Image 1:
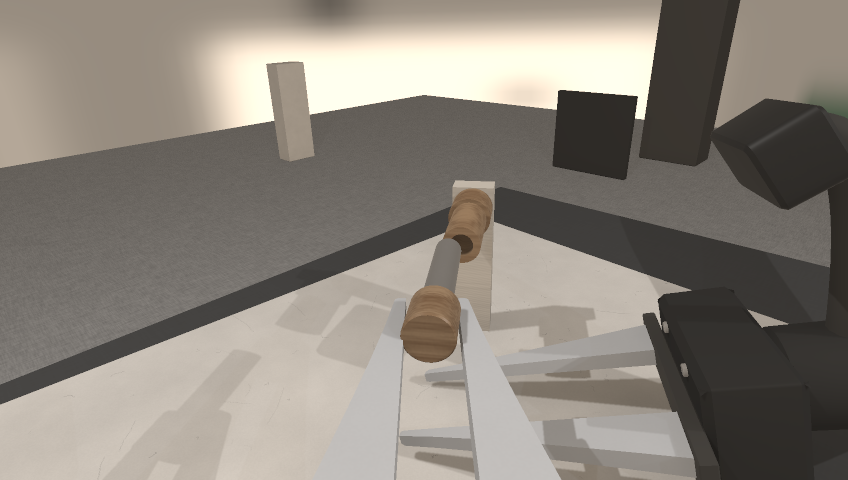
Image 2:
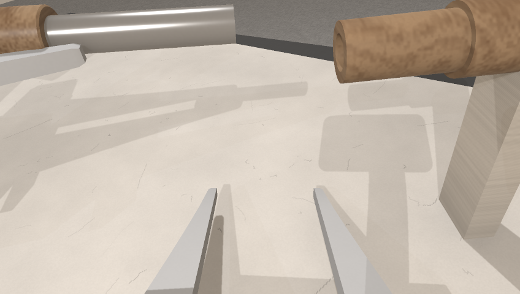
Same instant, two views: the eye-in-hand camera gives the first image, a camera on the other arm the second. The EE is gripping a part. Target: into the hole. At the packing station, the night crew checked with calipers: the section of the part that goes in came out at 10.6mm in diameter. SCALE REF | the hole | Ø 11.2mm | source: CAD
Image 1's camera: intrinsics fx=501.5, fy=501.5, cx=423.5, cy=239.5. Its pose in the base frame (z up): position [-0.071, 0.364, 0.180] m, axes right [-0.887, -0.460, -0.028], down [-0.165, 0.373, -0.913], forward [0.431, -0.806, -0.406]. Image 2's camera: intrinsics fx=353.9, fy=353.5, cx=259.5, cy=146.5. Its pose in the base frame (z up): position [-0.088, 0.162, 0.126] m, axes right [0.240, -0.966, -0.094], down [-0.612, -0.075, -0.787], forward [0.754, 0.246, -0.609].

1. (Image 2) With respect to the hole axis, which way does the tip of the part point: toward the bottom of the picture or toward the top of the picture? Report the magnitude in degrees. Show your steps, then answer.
Tip at x=234, y=24
50 mm back along its center line: x=52, y=36
If it were straight, that would be at x=61, y=43
The difference has a component of 7.2 px toward the top of the picture
At about 3.81 px/mm, that's 7.2 / 3.81 = 1.9 mm
Its rear end leans asin(1.9 / 50) = 2° that way, so its tip points toward the bottom of the picture
So: 2° down

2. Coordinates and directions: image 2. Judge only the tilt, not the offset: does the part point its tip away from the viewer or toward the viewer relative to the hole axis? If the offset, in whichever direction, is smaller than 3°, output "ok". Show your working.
If it were straight, the part would be seen about 93° from end-on
It's seen about 89° from end-on
Its rear end leans 93 - 89 = 4° toward the viewer, so its tip points away from the viewer
So: away

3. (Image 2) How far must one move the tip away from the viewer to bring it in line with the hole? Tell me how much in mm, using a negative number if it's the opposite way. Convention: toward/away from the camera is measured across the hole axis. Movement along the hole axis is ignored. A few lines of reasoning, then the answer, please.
Image 2: tip at x=234, y=24, hole at x=339, y=52
Image 1: tip at x=448, y=250, hole at x=461, y=245
Let g be the gap along the axis, d the offset away from image 2's camera, and s the offset downward in image 2
s ≈ -11.1 mm
In image 2 it looks 28.6 mm out along the axis: 0.98 g + 0.21 d + 0.01 s = 28.6
In image 1 it looks -4.4 mm across the axis (right is positive): -0.81 d + 0.59 s = -4.4
Solving: g = 29.9 mm, d = -2.7 mm
So: +2.7
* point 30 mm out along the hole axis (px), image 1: x=452, y=275
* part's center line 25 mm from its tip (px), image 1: x=442, y=275
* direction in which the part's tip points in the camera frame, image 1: [0.13, -0.35, 0.93]
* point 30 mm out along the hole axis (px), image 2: x=239, y=63
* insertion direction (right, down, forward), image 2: [0.99, -0.10, -0.02]
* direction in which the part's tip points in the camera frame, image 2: [0.99, -0.09, 0.07]
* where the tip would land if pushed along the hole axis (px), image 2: x=339, y=12
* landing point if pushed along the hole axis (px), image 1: x=457, y=223

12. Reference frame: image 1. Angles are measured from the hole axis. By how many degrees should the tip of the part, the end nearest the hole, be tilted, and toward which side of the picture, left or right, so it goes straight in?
3° to the right

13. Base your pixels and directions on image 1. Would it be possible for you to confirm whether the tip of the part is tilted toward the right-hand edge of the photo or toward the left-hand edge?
It is tilted toward the left-hand edge.
